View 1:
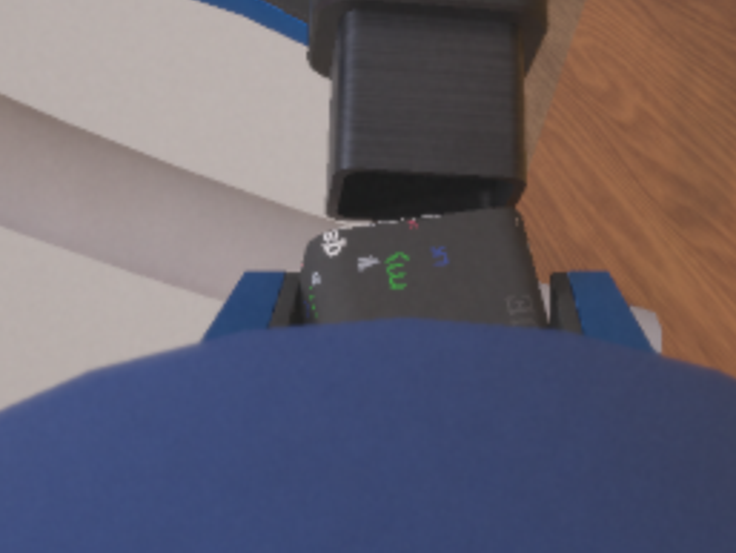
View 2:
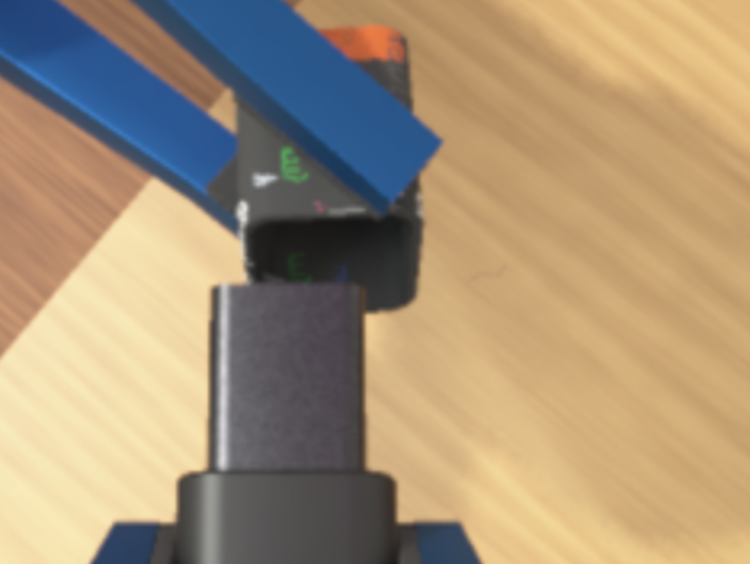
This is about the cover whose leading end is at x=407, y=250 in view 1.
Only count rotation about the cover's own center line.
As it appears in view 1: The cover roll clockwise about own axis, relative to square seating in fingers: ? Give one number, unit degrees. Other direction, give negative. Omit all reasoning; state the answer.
10

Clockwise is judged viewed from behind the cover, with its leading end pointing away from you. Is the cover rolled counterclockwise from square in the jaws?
No

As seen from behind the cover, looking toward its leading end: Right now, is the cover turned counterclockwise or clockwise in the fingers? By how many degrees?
10° clockwise

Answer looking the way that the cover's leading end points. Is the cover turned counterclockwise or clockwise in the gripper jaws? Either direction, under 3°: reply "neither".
Clockwise
